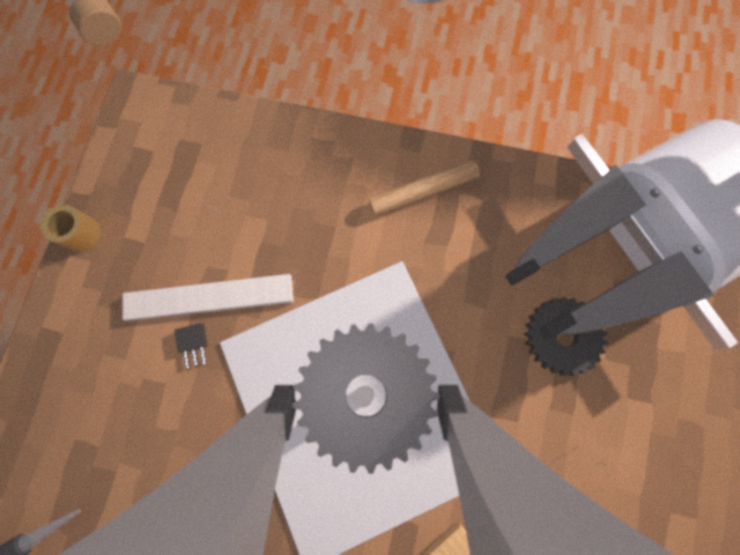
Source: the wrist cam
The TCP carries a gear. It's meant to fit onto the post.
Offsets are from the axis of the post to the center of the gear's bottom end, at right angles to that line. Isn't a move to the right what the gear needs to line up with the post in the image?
No
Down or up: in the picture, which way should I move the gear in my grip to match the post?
down
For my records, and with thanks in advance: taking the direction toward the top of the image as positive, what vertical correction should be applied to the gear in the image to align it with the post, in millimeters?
-3.0 mm
